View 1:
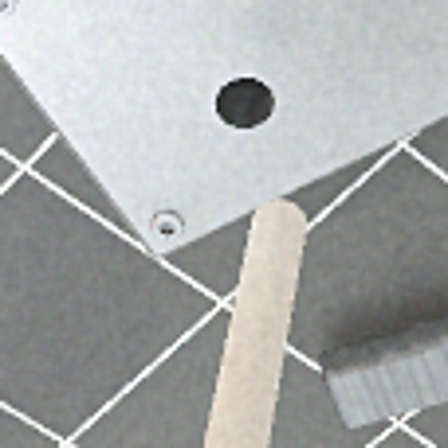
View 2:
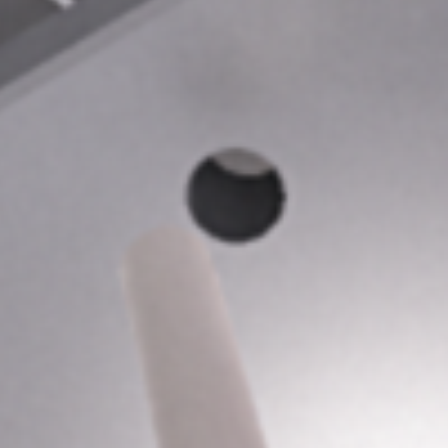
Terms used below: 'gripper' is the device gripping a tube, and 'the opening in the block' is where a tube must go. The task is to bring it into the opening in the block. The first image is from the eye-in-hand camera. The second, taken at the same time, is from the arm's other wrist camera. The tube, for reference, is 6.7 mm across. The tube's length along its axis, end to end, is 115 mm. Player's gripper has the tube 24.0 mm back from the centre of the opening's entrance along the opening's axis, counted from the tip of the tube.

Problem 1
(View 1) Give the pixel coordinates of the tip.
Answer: (280, 222)
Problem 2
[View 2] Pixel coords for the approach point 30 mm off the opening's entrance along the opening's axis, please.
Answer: (209, 327)
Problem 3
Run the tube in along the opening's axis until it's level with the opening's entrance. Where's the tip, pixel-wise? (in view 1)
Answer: (270, 117)
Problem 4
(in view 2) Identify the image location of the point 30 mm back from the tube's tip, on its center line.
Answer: (206, 425)
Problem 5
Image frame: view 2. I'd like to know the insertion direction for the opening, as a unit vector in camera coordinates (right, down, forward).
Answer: [-0.02, -0.25, 0.97]
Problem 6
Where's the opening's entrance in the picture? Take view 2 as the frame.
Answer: (235, 196)
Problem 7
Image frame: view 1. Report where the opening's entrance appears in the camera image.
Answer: (244, 103)
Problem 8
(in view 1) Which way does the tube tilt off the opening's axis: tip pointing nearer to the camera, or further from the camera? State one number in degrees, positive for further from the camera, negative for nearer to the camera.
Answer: 1
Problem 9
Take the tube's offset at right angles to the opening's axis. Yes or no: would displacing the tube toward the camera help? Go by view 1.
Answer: Yes
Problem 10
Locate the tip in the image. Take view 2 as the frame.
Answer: (166, 270)
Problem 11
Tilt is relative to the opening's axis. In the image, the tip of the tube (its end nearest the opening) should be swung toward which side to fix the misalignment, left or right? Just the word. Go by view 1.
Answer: left
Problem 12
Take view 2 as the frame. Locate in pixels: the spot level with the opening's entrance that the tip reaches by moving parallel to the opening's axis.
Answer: (191, 170)
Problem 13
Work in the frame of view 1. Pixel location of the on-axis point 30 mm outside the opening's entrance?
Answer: (254, 236)
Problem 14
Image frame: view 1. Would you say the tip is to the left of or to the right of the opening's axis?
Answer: right
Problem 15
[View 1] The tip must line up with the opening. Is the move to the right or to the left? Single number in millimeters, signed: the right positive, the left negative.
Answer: -3.2
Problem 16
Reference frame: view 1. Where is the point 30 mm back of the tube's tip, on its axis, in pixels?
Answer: (249, 375)
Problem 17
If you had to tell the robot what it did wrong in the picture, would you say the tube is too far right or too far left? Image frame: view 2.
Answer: I'd say it's too far left.
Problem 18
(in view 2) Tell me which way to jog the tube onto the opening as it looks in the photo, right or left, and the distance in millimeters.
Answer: Right, 3.8 millimeters
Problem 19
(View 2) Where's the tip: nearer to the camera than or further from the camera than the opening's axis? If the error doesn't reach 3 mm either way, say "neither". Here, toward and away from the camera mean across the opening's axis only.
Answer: neither
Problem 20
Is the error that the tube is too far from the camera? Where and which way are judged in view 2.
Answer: No
